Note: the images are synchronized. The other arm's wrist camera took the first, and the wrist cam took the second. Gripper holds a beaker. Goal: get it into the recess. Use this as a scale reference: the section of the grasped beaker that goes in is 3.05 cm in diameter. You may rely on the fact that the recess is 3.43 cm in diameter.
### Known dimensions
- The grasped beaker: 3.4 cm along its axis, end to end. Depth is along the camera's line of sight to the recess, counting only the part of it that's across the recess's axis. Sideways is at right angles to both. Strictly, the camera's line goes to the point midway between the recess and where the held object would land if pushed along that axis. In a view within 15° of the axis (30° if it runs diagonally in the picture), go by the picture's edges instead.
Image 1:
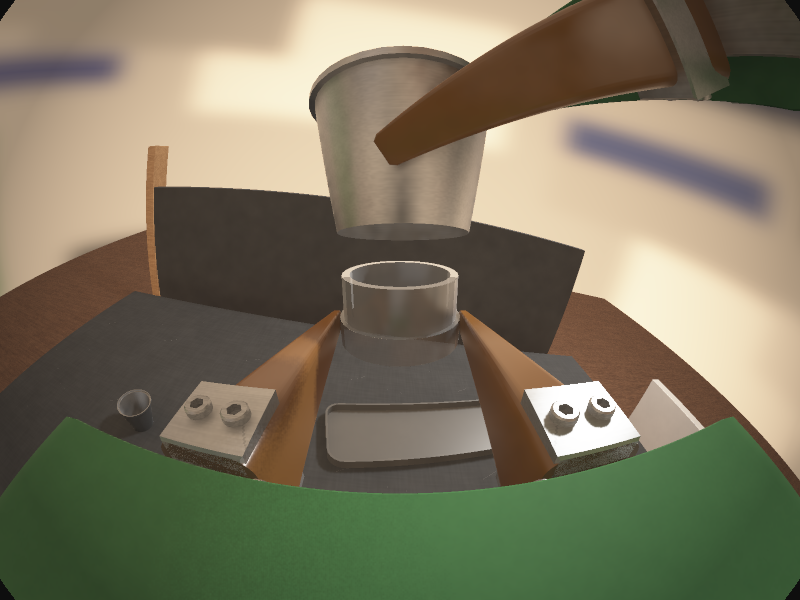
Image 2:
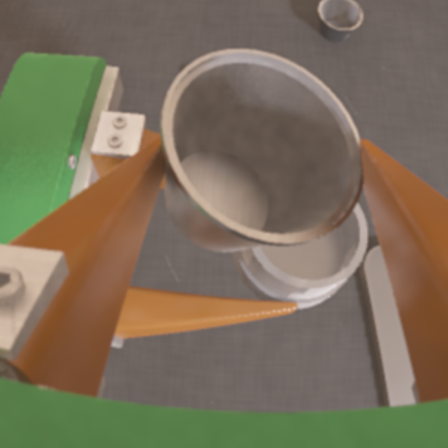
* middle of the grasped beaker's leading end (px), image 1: (403, 233)
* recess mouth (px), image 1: (400, 272)
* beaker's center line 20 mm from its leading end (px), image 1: (402, 153)
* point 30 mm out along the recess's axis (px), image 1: (400, 183)
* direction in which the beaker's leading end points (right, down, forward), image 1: [0.00, 1.00, 0.09]
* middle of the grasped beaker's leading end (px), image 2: (219, 198)
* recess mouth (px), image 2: (309, 227)
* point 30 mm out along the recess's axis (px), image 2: (339, 185)
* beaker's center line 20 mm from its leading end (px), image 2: (246, 166)
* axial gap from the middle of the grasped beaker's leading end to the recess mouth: 16.7 mm
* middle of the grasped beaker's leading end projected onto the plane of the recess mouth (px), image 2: (214, 221)
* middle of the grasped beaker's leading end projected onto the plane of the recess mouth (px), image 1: (402, 301)

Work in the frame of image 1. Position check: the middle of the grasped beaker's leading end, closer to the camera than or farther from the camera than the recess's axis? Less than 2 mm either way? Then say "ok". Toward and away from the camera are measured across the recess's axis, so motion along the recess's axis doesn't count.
closer

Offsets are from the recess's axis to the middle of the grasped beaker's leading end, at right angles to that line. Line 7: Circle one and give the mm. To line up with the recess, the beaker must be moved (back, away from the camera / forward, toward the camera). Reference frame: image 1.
Back, away from the camera, 29.7 mm
